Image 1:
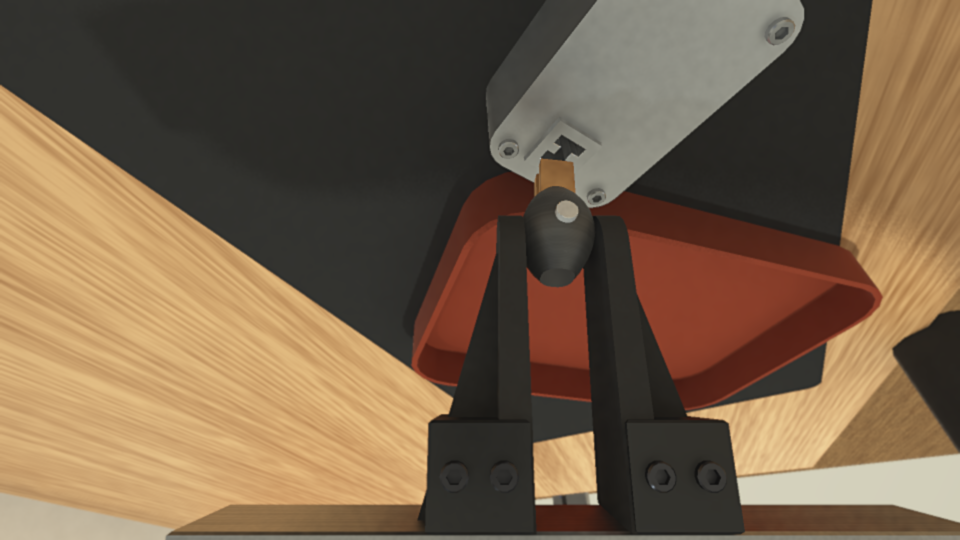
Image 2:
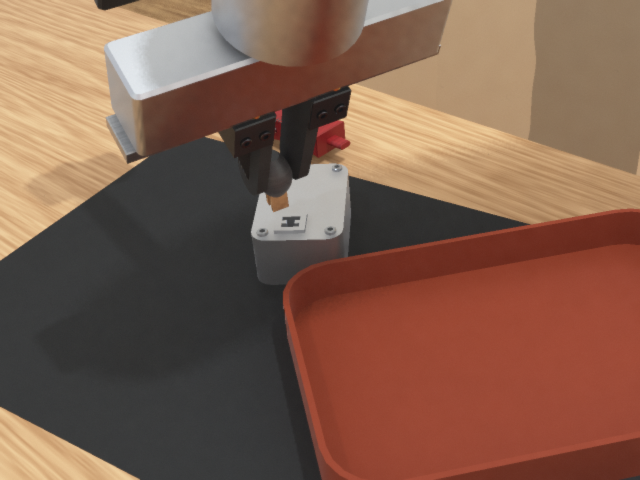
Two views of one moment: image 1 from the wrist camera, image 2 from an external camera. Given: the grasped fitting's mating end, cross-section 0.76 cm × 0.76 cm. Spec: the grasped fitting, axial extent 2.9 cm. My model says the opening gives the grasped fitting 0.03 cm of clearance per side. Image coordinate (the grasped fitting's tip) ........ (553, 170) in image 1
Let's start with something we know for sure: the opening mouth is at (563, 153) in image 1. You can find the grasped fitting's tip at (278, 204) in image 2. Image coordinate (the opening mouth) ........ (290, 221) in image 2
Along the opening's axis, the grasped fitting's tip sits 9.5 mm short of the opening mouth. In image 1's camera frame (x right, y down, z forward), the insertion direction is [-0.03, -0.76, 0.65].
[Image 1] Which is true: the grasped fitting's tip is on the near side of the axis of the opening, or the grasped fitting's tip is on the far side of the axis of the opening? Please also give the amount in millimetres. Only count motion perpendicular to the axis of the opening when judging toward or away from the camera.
Near side, 3.4 mm
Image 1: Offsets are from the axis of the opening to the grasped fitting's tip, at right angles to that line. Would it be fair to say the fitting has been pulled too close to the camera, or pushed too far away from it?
pulled
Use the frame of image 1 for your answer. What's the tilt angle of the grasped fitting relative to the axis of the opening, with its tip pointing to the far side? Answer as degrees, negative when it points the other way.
-7
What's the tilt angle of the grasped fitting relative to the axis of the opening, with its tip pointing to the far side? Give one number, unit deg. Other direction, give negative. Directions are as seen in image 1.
-7
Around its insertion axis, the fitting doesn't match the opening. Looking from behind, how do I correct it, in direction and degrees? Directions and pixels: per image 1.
Clockwise by 28°
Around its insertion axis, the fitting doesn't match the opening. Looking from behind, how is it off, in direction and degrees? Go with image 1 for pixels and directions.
Counter-clockwise by 28°
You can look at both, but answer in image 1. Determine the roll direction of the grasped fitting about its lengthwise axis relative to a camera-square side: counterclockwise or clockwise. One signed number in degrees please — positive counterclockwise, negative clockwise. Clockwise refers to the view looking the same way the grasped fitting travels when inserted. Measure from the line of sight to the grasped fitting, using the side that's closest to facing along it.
-14
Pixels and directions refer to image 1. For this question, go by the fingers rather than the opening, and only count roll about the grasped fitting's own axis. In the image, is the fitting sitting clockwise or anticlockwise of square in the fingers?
clockwise
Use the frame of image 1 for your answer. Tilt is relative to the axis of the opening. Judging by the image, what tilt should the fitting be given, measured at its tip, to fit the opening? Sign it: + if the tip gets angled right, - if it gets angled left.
-8°
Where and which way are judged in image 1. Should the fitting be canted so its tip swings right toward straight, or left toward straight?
Left
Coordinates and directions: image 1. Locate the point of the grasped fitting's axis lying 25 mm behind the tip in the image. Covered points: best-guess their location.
(556, 261)
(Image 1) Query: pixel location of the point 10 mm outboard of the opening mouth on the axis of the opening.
(569, 179)
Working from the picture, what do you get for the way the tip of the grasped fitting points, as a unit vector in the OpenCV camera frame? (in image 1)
[0.06, -0.85, 0.52]
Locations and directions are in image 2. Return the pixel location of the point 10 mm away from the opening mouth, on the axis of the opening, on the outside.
(288, 203)
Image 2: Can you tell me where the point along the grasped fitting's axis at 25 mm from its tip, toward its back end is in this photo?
(271, 162)
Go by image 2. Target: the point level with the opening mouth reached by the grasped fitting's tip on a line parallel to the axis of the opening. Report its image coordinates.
(280, 222)
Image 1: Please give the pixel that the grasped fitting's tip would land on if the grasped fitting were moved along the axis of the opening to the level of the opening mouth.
(548, 146)
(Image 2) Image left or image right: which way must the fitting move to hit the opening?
Image right
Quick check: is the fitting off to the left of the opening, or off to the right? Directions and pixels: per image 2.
It's off to the left.
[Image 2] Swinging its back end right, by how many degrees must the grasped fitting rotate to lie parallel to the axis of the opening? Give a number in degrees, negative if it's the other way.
1
